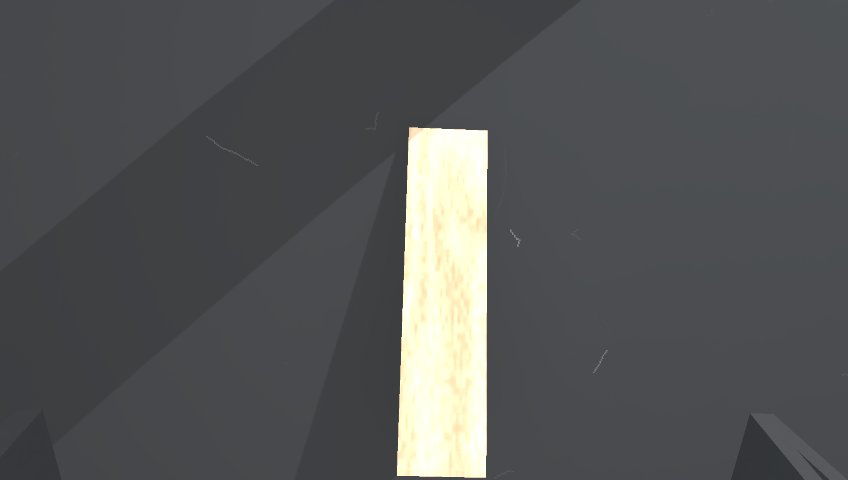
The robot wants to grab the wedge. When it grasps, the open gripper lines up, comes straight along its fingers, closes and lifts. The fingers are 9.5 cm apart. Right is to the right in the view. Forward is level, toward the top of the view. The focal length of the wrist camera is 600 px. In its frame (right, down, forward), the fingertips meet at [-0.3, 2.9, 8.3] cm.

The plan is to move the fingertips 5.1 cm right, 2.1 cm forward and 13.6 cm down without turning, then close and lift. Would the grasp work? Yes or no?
No

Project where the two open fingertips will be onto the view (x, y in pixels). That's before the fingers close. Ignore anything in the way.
[413, 209] and [675, 213]
